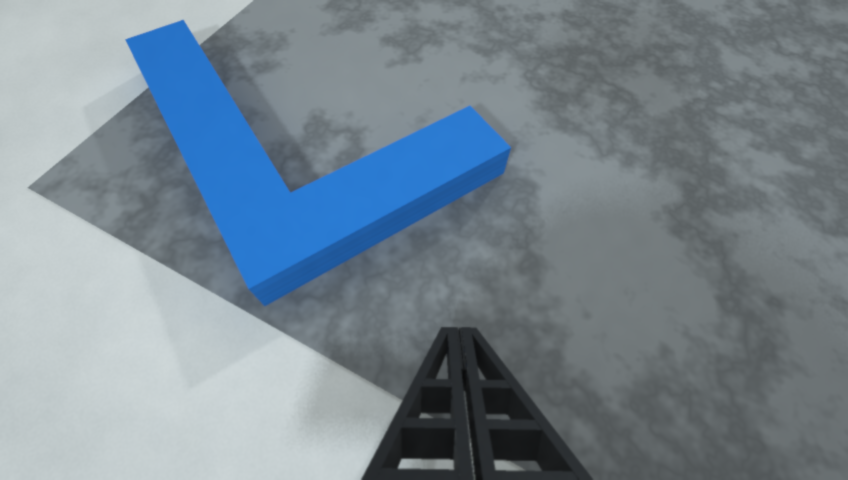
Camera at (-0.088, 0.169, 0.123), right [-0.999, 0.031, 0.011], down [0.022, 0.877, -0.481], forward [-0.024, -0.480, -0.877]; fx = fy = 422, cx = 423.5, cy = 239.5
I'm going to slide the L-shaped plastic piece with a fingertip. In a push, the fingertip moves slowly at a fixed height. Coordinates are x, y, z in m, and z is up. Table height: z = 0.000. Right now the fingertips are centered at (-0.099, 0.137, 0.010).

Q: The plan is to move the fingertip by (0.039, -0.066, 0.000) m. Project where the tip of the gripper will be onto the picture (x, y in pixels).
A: (330, 150)

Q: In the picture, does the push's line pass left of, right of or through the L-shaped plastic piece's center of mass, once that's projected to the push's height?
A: Right of it

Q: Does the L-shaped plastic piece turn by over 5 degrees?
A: Yes.

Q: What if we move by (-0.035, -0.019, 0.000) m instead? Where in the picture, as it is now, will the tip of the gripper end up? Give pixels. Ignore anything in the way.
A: (571, 270)

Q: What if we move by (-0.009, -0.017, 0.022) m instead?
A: (495, 241)

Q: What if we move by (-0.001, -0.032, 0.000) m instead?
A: (455, 234)

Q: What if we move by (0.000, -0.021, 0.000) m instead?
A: (453, 265)

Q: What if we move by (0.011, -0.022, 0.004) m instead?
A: (416, 259)
